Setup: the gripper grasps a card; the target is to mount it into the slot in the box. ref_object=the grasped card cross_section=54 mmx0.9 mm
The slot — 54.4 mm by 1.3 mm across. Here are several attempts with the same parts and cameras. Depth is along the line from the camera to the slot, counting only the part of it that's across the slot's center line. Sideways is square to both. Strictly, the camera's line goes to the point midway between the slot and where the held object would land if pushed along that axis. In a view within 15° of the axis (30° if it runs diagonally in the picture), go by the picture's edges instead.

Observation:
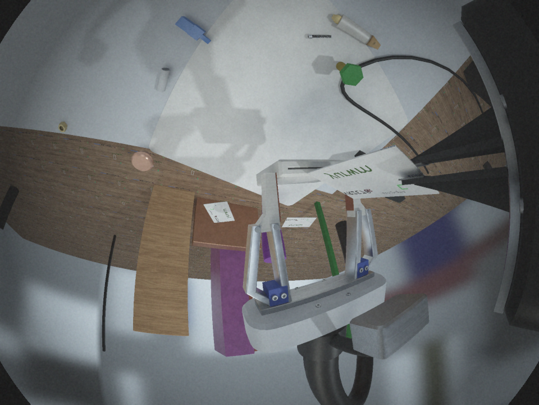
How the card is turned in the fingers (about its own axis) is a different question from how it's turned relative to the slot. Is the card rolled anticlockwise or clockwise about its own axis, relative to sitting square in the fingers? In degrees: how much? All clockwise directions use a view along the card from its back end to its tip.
clockwise, 27°
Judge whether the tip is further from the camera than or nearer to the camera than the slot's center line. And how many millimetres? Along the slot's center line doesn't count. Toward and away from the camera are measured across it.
further, 8.9 mm
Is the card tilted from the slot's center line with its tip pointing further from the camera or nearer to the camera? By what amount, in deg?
0°
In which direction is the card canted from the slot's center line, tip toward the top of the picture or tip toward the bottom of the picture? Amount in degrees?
0°
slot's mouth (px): (317, 167)
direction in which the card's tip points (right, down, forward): [-0.31, 0.02, 0.95]

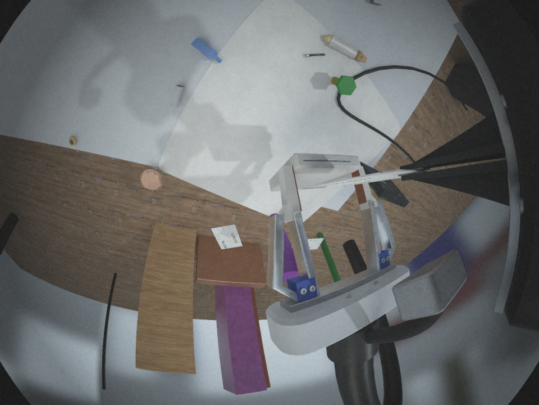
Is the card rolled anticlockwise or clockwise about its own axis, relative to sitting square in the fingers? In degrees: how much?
0°
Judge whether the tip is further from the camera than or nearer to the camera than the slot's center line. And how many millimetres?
nearer, 16.3 mm
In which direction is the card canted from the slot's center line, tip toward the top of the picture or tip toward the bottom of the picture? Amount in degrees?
up, 11°
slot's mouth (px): (329, 160)
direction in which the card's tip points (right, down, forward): [-0.32, 0.02, 0.95]

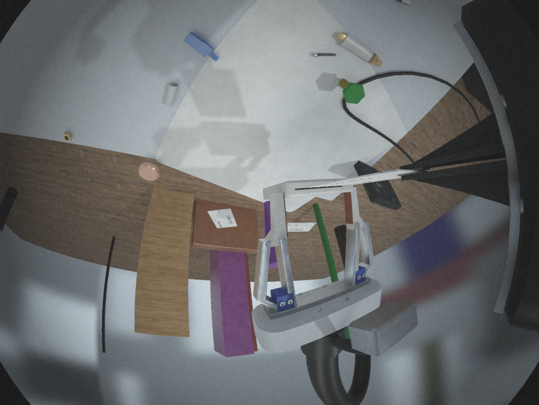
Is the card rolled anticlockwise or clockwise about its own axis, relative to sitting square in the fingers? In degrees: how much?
0°
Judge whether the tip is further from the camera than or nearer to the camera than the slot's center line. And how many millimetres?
0.0 mm
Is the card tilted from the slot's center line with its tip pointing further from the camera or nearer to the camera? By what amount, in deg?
0°
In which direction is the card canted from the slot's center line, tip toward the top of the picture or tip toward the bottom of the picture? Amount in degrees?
0°
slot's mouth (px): (321, 187)
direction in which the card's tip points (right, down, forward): [-0.32, 0.02, 0.95]

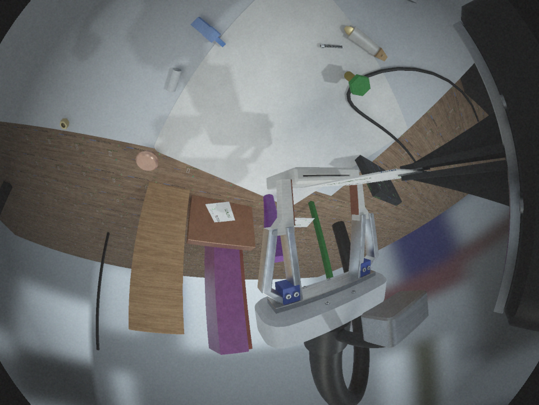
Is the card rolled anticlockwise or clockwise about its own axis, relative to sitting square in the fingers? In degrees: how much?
clockwise, 1°
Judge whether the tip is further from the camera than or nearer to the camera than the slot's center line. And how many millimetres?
nearer, 5.9 mm
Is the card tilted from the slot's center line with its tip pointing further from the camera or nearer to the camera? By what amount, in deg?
further, 1°
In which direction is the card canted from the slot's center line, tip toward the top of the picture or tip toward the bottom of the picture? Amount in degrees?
down, 1°
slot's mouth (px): (328, 175)
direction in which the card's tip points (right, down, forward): [-0.32, 0.02, 0.95]

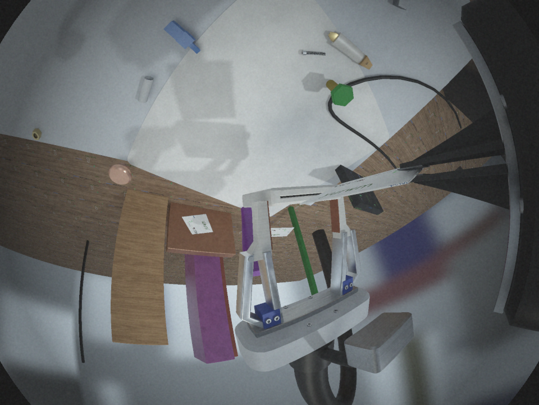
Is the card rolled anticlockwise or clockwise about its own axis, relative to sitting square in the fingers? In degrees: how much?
anticlockwise, 15°
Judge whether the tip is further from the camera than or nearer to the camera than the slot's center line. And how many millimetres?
further, 7.7 mm
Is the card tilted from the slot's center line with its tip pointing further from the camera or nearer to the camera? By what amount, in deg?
0°
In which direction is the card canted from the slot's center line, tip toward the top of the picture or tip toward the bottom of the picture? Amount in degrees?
down, 5°
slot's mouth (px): (308, 194)
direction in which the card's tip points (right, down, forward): [-0.43, 0.12, 0.89]

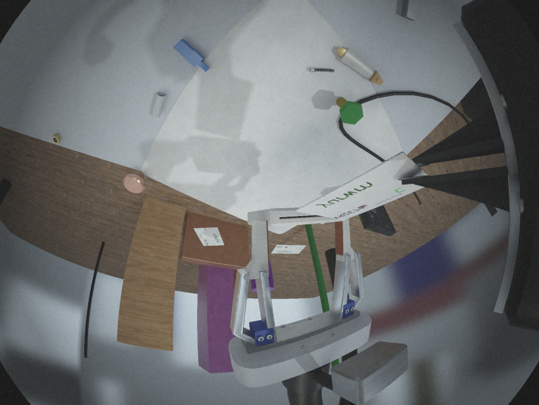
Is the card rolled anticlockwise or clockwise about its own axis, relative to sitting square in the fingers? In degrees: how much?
clockwise, 16°
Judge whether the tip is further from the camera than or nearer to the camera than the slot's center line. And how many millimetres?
further, 4.9 mm
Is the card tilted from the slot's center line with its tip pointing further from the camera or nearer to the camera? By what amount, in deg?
nearer, 9°
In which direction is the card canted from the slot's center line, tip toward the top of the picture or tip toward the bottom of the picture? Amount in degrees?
down, 14°
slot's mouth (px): (309, 216)
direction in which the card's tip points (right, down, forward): [-0.47, 0.33, 0.82]

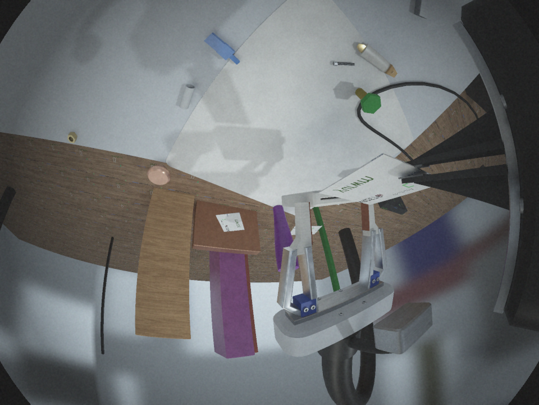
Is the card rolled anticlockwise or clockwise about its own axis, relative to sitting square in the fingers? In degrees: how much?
clockwise, 16°
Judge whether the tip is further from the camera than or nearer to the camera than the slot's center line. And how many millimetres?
nearer, 8.3 mm
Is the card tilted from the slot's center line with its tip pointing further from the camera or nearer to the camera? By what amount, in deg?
further, 12°
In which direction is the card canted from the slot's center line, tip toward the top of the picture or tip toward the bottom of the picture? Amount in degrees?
down, 9°
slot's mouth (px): (343, 196)
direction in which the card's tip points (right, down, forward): [-0.12, 0.16, 0.98]

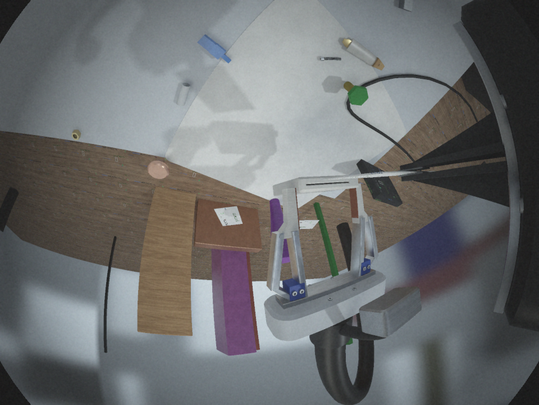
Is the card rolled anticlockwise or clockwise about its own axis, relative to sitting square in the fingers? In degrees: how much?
clockwise, 1°
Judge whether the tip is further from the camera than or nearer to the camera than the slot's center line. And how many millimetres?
further, 2.4 mm
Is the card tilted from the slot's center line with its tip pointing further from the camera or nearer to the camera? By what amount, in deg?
further, 15°
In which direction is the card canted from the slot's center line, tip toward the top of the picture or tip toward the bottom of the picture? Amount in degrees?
up, 3°
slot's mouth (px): (329, 183)
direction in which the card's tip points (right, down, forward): [-0.09, -0.07, 0.99]
